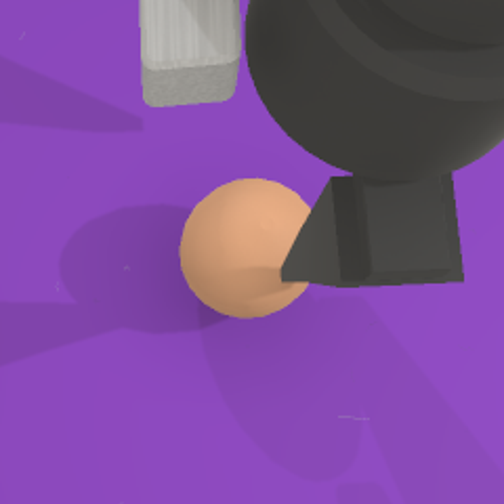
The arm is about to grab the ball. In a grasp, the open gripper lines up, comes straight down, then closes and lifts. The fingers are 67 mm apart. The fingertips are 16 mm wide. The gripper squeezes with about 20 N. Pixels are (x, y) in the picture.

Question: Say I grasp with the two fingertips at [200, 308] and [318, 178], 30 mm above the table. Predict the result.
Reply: It's held firmly, and lifts cleanly.
